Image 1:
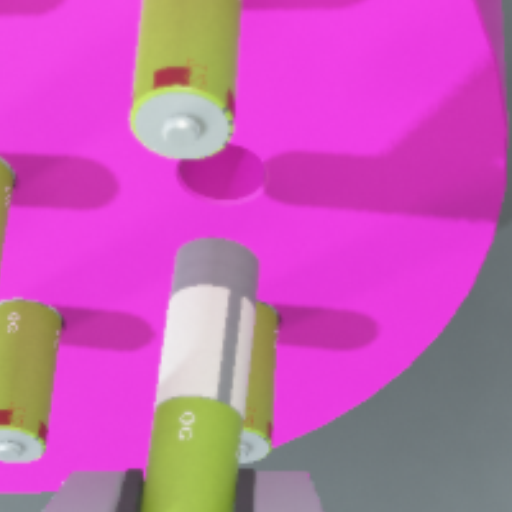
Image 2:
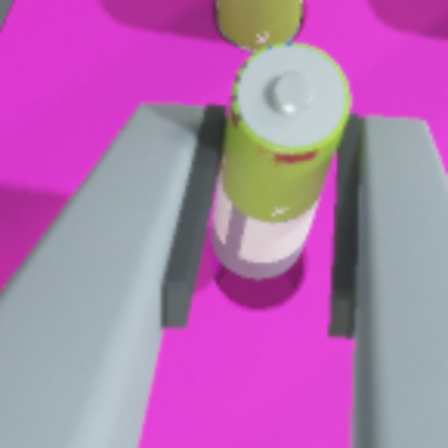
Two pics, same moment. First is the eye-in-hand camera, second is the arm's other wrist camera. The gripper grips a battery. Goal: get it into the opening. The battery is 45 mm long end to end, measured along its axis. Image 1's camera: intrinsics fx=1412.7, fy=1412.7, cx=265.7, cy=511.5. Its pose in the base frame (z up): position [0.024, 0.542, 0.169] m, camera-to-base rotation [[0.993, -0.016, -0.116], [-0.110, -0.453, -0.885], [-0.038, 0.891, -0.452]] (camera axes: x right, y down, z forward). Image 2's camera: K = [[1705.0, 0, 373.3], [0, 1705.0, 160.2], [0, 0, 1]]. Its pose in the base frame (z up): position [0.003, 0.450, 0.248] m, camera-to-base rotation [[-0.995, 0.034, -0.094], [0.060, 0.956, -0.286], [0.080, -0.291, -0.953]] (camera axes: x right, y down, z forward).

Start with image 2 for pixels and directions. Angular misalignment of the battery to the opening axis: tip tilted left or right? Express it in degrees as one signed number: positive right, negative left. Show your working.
Tip at (257, 234)
30 mm back along its center line: (278, 147)
If it were straight, that would be at (262, 155)
The difference has a component of 16.3 px right
At about 10.5 px/mm, that's 16.3 / 10.5 = 1.6 mm
Its back end leans asin(1.6 / 30) = 3° that way, so its tip points left
Answer: -3

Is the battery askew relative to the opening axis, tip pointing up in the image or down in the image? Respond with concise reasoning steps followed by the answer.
Tip at (257, 234)
30 mm back along its center line: (278, 147)
If it were straight, that would be at (262, 155)
The difference has a component of 9.0 px up in the image
At about 10.02 px/mm, that's 9.0 / 10.02 = 0.9 mm
Its back end leans asin(0.9 / 30) = 2° that way, so its tip points down in the image
Answer: down
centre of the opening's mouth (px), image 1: (222, 175)
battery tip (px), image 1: (218, 260)
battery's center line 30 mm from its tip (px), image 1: (191, 477)
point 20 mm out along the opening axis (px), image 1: (213, 304)
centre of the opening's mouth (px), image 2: (257, 262)
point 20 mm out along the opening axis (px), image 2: (260, 219)
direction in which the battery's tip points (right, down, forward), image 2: [-0.13, 0.32, 0.94]
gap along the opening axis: 13.4 mm
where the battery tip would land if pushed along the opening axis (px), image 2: (255, 262)
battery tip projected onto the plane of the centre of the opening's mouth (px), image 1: (223, 175)
